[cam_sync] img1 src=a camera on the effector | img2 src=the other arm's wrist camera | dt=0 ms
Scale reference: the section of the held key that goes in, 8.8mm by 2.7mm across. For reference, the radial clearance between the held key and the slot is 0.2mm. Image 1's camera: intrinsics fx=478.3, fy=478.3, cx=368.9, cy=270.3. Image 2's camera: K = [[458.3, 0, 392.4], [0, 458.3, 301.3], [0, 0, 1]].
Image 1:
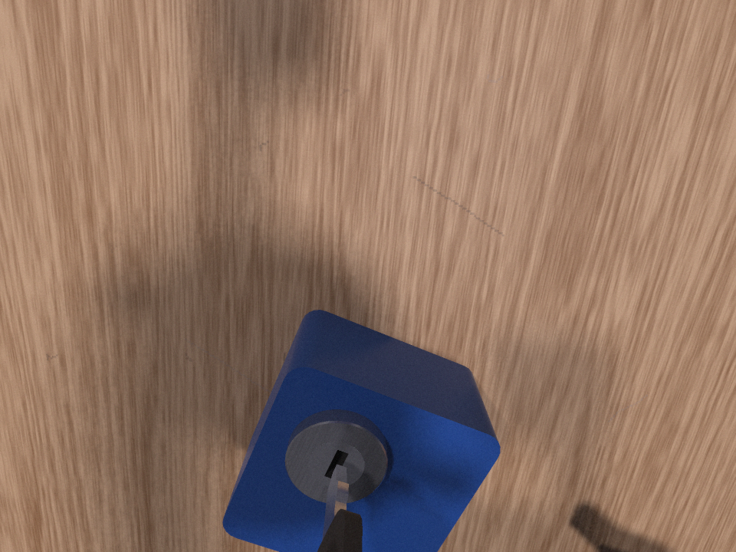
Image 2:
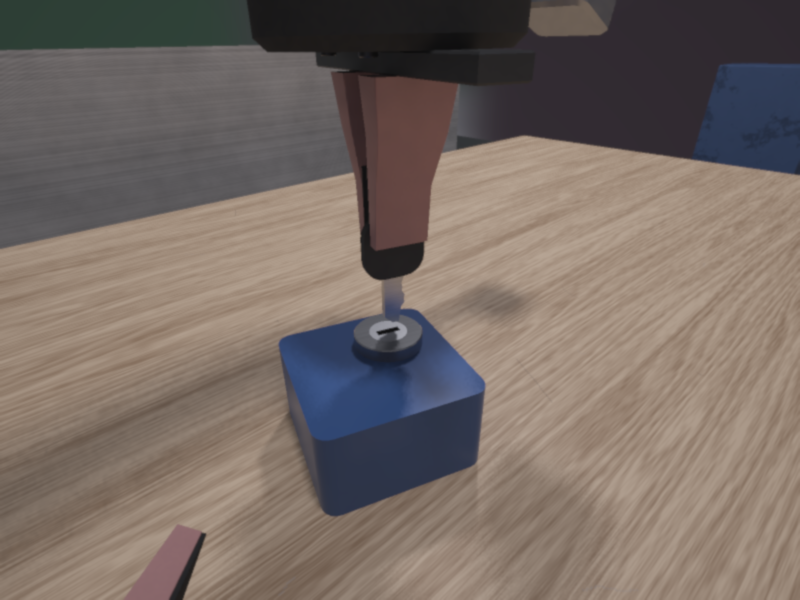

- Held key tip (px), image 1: [339, 469]
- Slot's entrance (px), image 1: [336, 464]
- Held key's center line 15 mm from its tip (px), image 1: [335, 518]
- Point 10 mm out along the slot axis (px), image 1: [333, 494]
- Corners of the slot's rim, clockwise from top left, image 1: [337, 449], [348, 453], [335, 479], [324, 476]
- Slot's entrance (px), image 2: [388, 330]
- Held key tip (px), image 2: [394, 320]
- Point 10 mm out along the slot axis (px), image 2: [387, 308]
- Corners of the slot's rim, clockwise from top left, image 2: [375, 331], [397, 326], [400, 330], [378, 335]
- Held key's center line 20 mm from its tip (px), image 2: [393, 273]
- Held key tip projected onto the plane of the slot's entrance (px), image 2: [394, 329]
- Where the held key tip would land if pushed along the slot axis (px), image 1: [340, 457]
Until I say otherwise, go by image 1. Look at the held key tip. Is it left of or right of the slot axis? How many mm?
1.0 mm right
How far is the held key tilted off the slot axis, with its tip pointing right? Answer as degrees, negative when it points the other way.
0
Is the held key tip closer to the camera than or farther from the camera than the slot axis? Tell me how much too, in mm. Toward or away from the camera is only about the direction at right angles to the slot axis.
2.5 mm closer
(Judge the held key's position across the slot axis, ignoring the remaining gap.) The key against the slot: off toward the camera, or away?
toward the camera
